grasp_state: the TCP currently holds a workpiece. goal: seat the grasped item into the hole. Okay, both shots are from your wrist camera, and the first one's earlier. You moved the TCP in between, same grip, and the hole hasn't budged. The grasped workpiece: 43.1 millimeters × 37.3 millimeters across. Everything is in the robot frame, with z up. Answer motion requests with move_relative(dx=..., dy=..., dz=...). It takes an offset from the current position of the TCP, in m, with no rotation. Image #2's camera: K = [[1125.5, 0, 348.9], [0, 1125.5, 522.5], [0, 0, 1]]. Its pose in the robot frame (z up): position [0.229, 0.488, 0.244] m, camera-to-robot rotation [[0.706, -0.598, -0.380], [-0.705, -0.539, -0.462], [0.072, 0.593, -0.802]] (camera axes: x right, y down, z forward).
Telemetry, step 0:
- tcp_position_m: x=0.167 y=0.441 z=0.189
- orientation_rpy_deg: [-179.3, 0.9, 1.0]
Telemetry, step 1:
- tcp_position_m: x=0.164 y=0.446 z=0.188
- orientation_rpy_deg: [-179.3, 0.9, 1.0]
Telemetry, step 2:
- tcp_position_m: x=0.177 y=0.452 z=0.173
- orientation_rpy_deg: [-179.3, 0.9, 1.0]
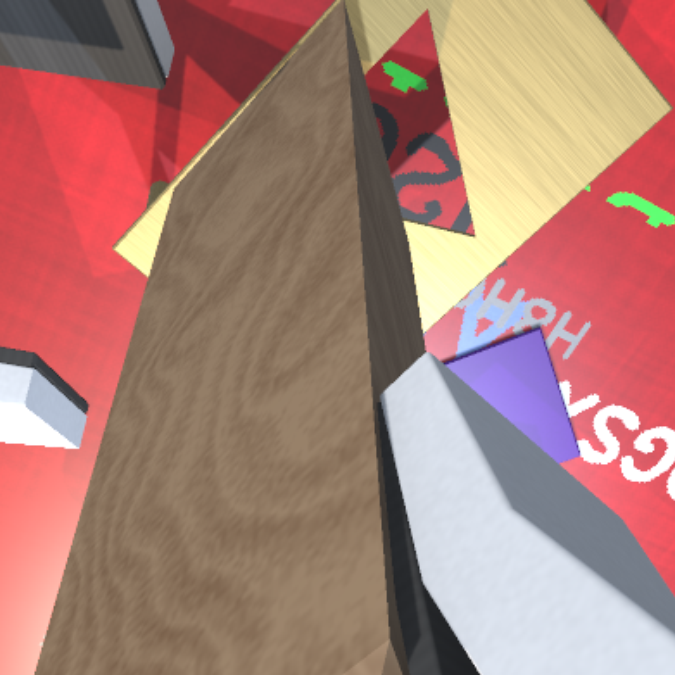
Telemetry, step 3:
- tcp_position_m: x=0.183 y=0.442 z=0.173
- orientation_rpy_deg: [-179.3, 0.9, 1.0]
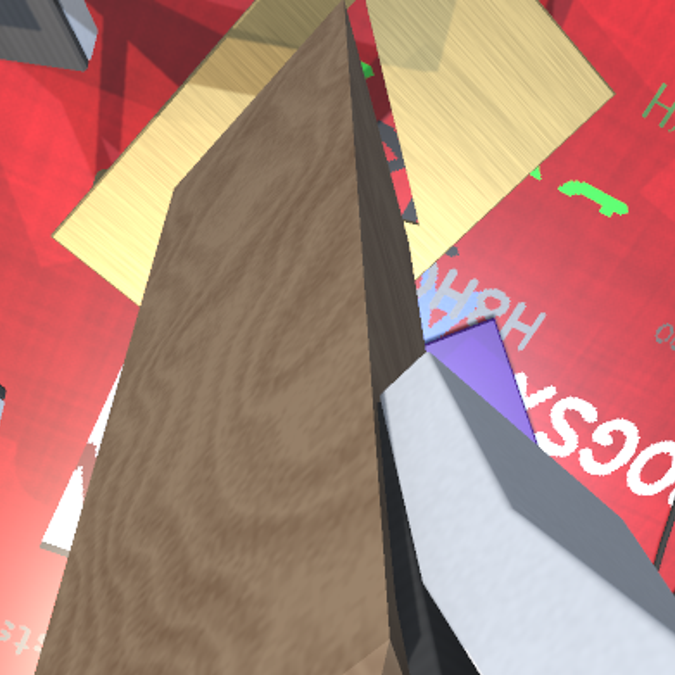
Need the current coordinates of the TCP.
x=0.183 y=0.442 z=0.173

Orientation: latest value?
[-179.3, 0.9, 1.0]

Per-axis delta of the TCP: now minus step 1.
x=0.019 y=-0.004 z=-0.015

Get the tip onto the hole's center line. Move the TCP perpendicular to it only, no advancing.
move_relative(dx=0.000, dy=-0.005, dz=0.000)
